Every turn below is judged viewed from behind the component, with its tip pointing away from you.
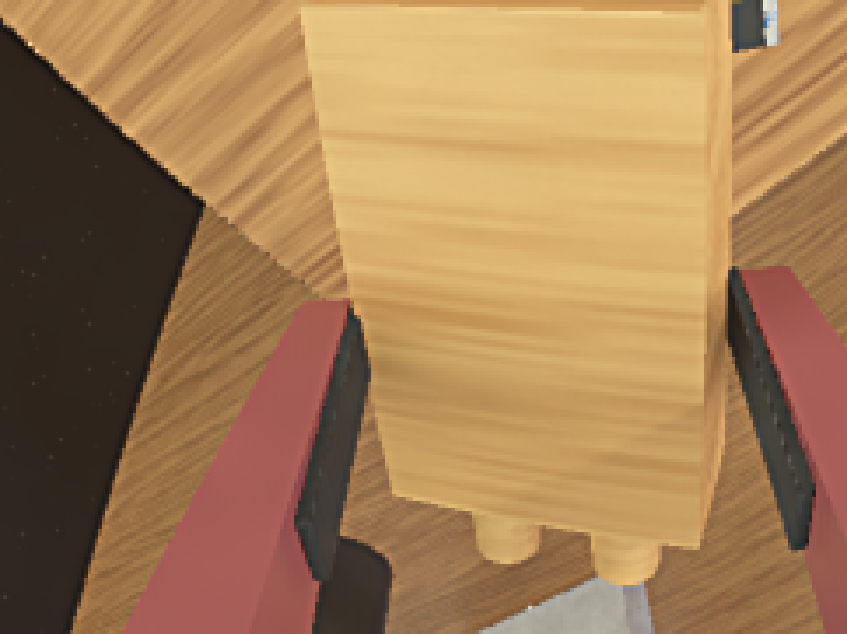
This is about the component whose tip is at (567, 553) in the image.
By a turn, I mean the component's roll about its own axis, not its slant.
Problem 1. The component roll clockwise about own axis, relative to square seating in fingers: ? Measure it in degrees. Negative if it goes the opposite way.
19
